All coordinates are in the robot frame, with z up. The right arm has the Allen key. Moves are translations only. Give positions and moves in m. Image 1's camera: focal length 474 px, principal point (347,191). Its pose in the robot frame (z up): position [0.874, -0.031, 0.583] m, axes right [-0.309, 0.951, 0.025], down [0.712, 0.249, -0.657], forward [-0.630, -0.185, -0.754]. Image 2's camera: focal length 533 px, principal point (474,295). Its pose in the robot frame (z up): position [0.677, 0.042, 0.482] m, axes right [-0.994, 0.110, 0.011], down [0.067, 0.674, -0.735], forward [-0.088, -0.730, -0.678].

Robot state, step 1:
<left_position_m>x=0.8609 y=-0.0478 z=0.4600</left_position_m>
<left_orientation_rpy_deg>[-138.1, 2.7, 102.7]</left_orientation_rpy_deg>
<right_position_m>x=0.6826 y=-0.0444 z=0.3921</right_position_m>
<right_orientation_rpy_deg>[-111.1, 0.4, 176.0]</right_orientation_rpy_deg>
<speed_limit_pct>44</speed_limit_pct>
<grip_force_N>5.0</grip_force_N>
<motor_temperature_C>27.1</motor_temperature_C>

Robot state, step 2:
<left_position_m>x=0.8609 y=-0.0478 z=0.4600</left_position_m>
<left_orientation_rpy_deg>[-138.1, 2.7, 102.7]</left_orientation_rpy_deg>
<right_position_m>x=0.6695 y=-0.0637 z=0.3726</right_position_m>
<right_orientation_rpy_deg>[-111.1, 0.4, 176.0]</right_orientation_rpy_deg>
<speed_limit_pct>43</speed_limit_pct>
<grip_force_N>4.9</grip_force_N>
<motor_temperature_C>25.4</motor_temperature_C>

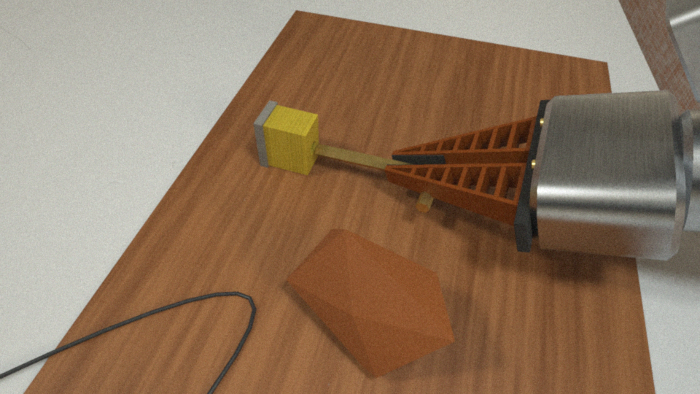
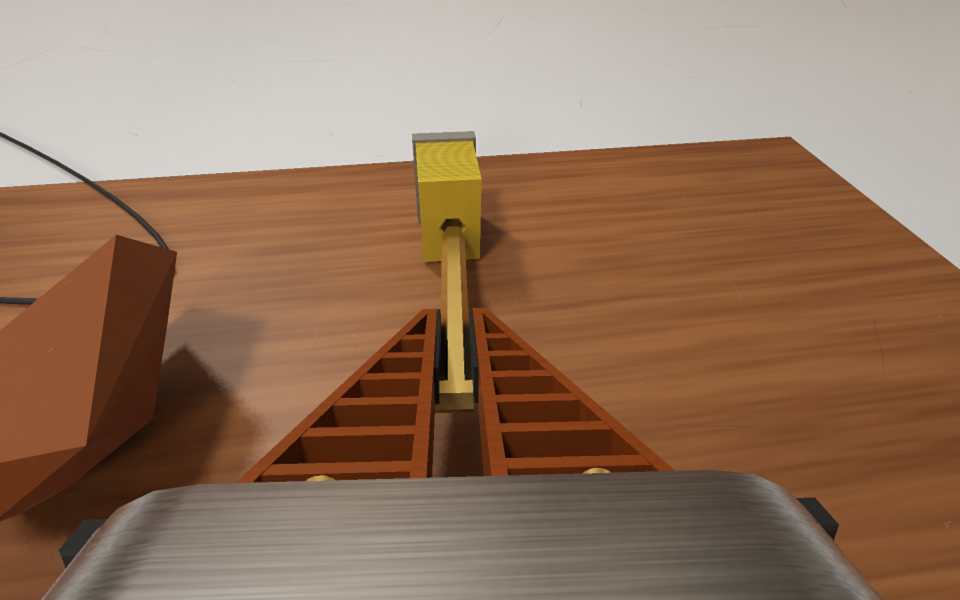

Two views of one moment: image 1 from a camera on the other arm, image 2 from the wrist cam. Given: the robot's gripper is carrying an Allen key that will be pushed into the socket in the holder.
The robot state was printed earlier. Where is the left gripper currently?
x=0.8609 y=-0.0478 z=0.4600
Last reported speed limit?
43%
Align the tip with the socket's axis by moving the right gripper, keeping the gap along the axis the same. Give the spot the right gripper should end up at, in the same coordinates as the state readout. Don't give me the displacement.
x=0.6695 y=-0.0637 z=0.3732
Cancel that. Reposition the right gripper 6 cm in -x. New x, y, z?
x=0.6095 y=-0.0637 z=0.3726
